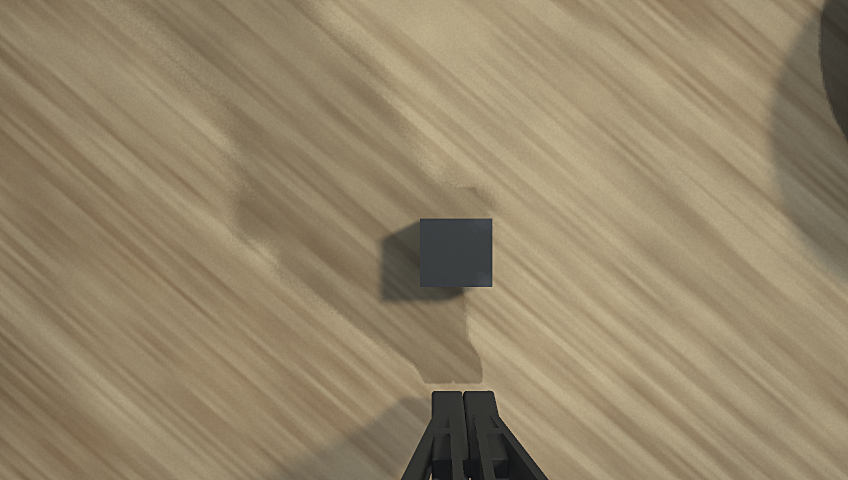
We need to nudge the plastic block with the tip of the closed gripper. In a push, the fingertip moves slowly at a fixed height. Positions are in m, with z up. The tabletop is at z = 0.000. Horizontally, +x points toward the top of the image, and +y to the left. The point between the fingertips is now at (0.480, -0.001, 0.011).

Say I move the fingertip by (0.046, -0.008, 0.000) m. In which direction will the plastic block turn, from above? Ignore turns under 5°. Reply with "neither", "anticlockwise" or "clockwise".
anticlockwise

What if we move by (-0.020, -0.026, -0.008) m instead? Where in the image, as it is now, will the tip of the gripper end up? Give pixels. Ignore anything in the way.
(531, 449)

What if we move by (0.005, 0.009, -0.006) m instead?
(437, 381)

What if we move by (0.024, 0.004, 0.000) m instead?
(450, 334)

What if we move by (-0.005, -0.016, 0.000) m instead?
(507, 416)

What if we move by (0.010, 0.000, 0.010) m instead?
(464, 381)
